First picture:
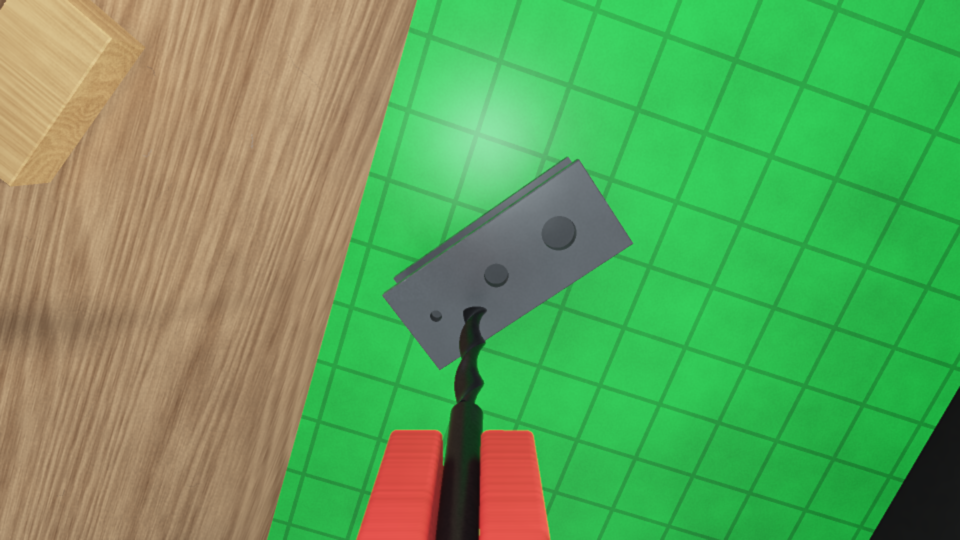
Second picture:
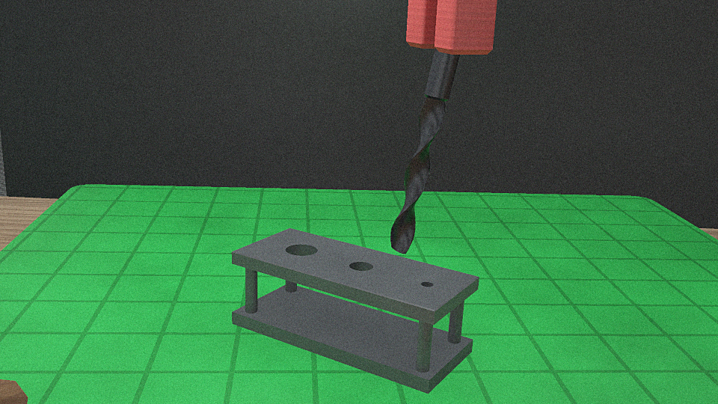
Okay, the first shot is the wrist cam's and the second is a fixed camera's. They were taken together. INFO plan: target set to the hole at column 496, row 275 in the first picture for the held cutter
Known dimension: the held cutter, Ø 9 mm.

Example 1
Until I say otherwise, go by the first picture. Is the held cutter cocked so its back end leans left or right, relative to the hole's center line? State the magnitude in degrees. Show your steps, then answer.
Leading end at [475, 311]
50 mm back along its center line: [468, 395]
If it were straight, that would be at [471, 366]
The difference has a component of 3.5 px left
At about 3.57 px/mm, that's 3.5 / 3.57 = 1.0 mm
Its back end leans asin(1.0 / 50) = 1° that way, so its leading end points right
Answer: Left, 1°
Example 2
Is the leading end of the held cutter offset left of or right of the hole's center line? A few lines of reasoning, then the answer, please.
Leading end at [475, 311], hole at [496, 275]
Gap along the axis ≈ 8.3 mm
Pushed straight in, it lands at [475, 304]
Its miss has a component of 20.9 px left
Scale that way ≈ 2.64 px/mm
Offset = 20.9 / 2.64 = 7.9 mm
Answer: Left
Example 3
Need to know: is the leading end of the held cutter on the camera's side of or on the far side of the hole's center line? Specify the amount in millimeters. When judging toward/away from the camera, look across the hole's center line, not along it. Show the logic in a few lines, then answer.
The first picture: leading end at [475, 311], hole at [496, 275]
The second picture: leading end at [398, 249], hole at [361, 266]
Let g be the gap along the axis, d the offset away from the first picture's camera, and s the offset to the right in the first picture
s ≈ -7.9 mm
In the first picture it looks 12.4 mm out along the axis: 0.25 g + 0.97 d + 0.08 s = 12.4
In the second picture it looks 6.8 mm out along the axis: 0.93 g + 0.15 d + 0.34 s = 6.8
Solving: g = 8.4 mm, d = 11.3 mm
Answer: Far side, 11.3 mm
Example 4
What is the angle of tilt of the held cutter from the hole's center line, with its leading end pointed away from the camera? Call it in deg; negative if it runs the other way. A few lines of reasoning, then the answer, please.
If it were straight, the held cutter would be seen about 18° from end-on
It's seen about 29° from end-on
Its back end leans 29 - 18 = 11° away from the camera, so its leading end points towards the camera
Answer: -11
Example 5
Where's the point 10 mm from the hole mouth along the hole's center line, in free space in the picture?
[496, 282]
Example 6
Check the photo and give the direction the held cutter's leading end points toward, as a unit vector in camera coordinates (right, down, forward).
[0.03, -0.41, 0.91]
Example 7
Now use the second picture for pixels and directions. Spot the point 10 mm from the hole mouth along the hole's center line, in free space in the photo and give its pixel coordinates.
[362, 241]
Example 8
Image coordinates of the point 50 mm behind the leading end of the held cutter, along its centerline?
[430, 119]
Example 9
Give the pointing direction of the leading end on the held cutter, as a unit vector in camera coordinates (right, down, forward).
[-0.22, 0.95, 0.23]
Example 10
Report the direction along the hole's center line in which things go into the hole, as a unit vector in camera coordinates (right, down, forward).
[-0.04, 0.96, 0.29]
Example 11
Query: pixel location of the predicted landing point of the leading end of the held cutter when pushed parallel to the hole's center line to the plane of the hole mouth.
[397, 270]
